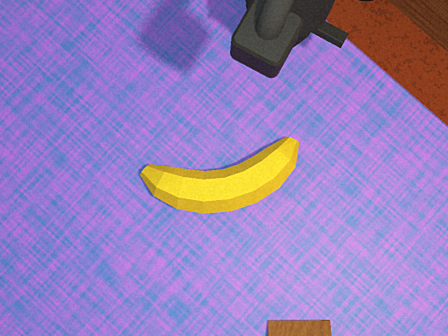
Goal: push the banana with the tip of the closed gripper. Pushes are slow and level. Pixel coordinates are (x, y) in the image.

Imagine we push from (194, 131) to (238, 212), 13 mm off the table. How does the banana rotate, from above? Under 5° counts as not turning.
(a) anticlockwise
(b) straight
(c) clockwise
a
